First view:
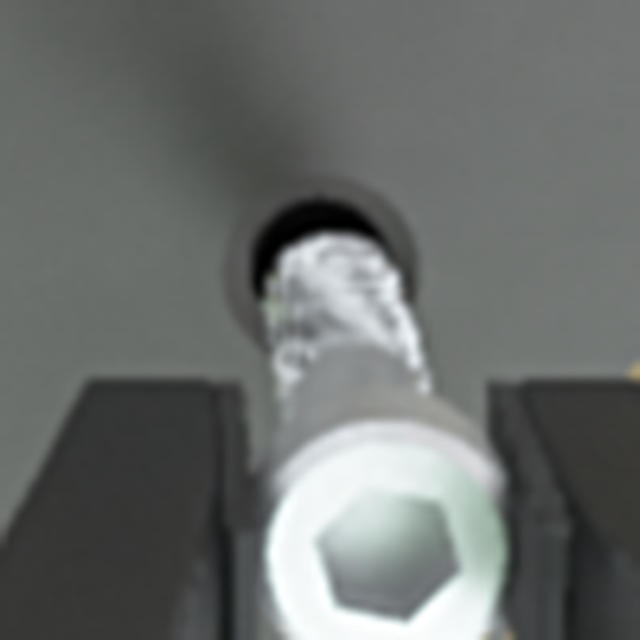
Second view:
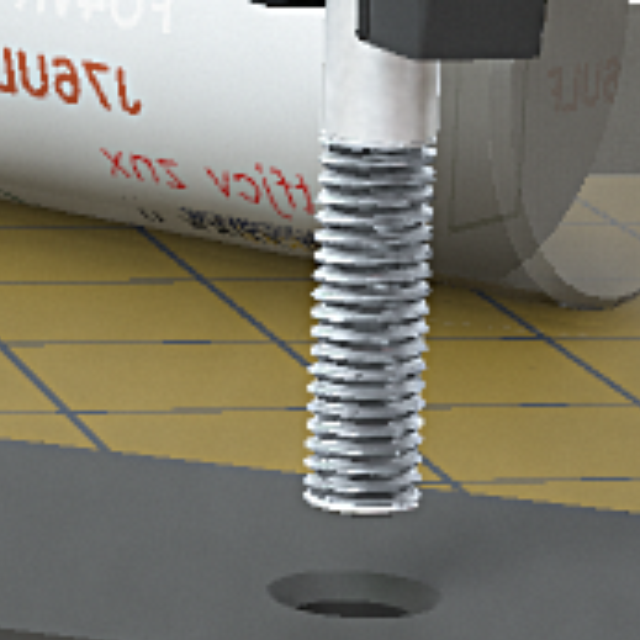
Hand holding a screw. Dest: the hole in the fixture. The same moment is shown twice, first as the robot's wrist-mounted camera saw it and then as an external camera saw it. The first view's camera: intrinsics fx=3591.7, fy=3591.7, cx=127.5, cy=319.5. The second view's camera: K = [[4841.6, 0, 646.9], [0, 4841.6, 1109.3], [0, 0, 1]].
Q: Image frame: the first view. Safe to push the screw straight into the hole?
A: Yes. It's lined up and straight, so guide it straight in.
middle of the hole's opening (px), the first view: (320, 272)
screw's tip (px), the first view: (332, 298)
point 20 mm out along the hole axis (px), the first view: (339, 356)
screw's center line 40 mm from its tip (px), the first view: (374, 496)
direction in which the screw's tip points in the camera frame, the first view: [0.00, -0.25, 0.97]
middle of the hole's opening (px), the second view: (354, 594)
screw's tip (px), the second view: (361, 502)
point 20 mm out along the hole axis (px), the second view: (368, 305)
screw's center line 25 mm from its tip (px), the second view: (378, 133)
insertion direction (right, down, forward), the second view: [-0.07, 0.93, 0.36]
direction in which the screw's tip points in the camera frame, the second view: [-0.07, 0.93, 0.36]
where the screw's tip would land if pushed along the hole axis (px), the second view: (357, 595)
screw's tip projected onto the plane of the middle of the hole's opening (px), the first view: (327, 272)
